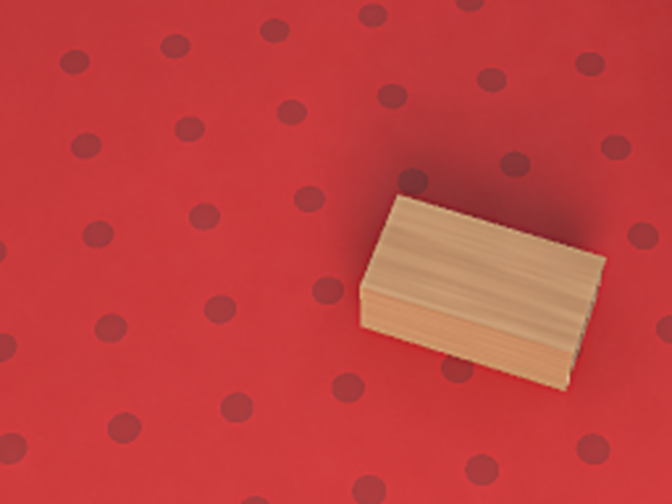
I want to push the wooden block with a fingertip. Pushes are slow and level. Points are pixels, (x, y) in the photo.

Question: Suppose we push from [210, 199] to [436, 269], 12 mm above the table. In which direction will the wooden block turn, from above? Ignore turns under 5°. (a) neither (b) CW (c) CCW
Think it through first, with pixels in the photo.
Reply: In the photo, it goes mostly right.
The center of mass is at [481, 292]. Projected to the push's height, it's at [482, 286].
The push's line passes through the center of mass.
Pushing right, through the center of mass, slides it with almost no turn.
Answer: a
